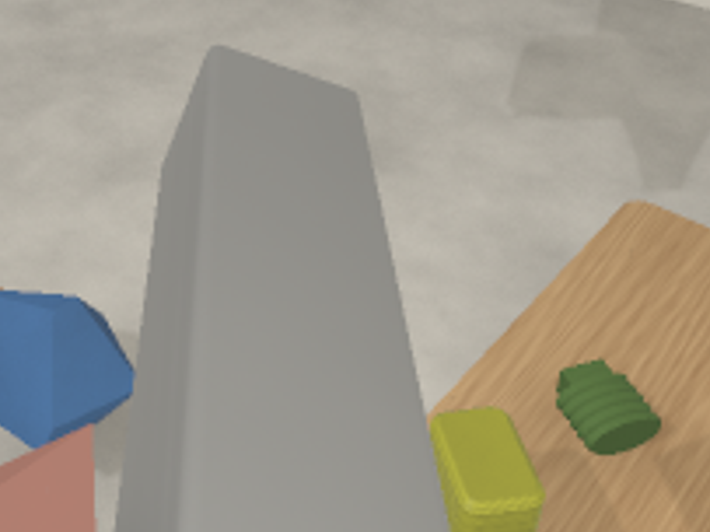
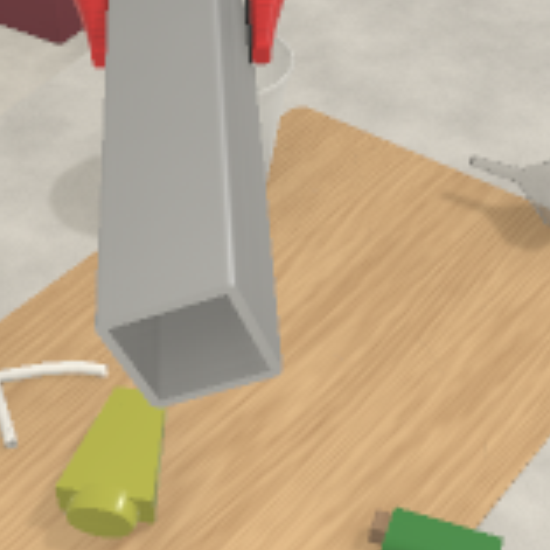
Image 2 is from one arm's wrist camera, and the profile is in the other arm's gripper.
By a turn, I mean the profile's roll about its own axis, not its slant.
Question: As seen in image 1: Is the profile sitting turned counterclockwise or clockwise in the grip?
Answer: clockwise

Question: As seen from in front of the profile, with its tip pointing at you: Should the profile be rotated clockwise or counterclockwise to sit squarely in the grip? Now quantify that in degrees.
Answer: clockwise, 21°
